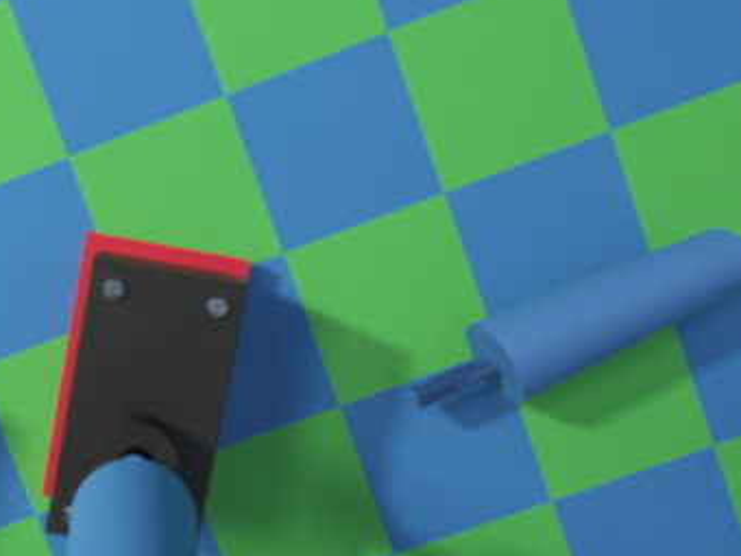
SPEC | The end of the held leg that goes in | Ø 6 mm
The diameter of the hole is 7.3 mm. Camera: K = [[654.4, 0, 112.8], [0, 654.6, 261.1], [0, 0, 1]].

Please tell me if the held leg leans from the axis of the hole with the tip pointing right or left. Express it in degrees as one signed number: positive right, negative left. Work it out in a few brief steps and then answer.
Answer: Tip at [133, 469]
20 mm back along its center line: [133, 517]
If it were straight, that would be at [133, 517]
The difference has a component of 0.0 px right
At about 6.09 px/mm, that's 0.0 / 6.09 = 0.0 mm
Its tail end leans asin(0.0 / 20) = 0° that way
So: 0

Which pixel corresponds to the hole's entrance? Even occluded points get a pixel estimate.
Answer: [136, 464]

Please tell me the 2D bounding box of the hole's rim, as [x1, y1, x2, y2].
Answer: [118, 446, 155, 482]

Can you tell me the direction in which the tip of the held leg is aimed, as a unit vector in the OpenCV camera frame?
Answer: [0.04, -0.08, 1.00]

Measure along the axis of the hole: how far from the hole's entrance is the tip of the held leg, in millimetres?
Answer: 2.4 mm

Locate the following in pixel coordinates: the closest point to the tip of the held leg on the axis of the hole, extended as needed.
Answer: [136, 469]

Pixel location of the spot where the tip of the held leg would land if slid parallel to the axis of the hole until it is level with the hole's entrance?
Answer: [133, 464]
